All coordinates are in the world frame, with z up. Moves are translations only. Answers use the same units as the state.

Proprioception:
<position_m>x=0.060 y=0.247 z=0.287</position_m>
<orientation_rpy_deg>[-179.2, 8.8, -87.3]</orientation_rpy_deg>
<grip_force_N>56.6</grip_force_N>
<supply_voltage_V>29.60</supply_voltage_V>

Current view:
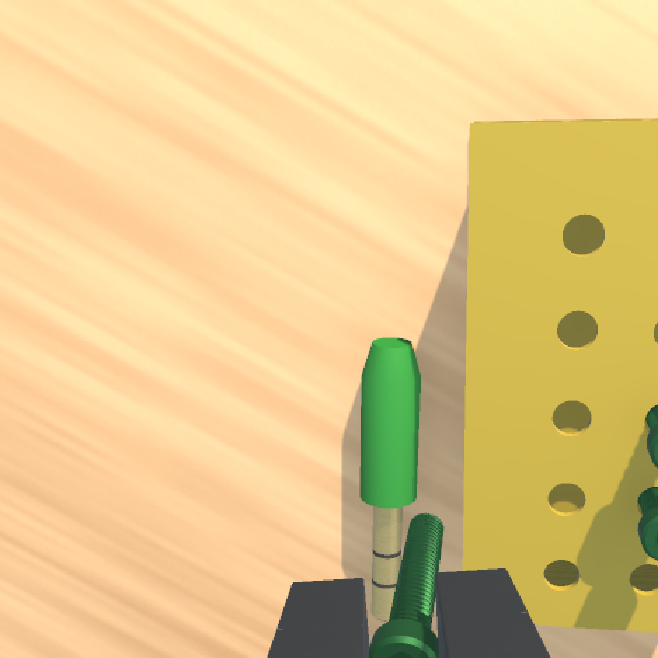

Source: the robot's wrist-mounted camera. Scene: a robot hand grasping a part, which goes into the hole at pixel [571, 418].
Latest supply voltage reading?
29.60 V
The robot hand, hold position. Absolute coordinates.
x=0.060 y=0.247 z=0.287
